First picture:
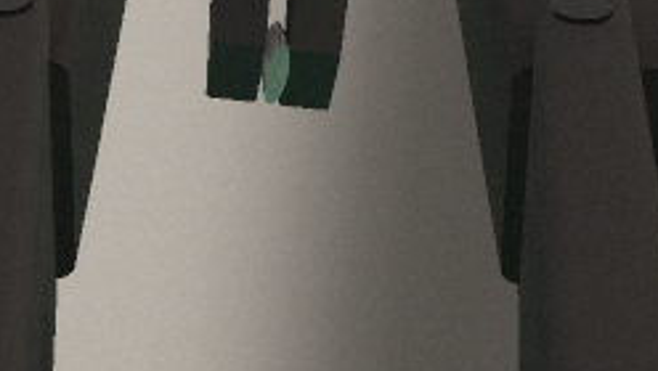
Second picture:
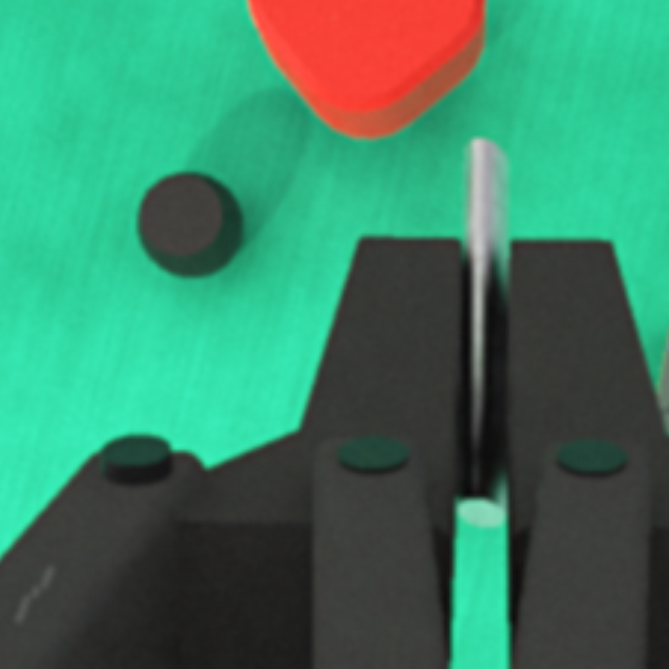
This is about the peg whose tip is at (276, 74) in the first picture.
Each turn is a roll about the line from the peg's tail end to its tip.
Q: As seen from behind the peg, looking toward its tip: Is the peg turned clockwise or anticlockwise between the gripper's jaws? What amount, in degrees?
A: 7° anticlockwise

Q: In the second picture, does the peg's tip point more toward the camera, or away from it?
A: away

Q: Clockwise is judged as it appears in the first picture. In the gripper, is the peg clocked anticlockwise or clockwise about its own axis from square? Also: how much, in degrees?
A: 7° clockwise
